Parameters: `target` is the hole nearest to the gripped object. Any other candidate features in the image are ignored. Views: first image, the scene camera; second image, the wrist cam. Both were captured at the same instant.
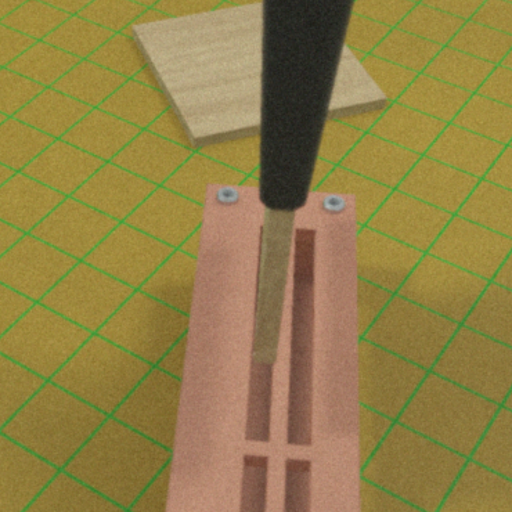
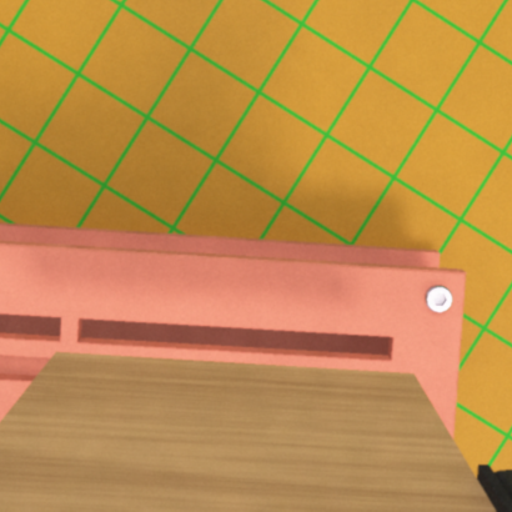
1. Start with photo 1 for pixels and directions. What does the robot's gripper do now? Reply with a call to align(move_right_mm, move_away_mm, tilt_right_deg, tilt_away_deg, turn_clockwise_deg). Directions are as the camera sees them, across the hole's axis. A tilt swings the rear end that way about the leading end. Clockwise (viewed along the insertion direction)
align(0.2, 0.0, 0, 1, 0)
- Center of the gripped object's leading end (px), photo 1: (271, 245)
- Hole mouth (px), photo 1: (264, 323)
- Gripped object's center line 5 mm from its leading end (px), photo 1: (273, 228)
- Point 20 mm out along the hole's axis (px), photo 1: (271, 259)
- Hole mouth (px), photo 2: (236, 339)
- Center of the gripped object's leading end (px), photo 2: (235, 373)
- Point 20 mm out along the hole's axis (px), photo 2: (235, 368)
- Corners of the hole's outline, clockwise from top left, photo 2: (78, 318), (393, 337), (391, 360), (77, 342)
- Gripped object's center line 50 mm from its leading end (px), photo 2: (226, 496)
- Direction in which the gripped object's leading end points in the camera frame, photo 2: [-0.03, -0.04, 1.00]
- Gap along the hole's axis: 24 mm
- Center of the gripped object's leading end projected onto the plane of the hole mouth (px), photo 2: (236, 338)
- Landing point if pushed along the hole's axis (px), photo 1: (263, 323)
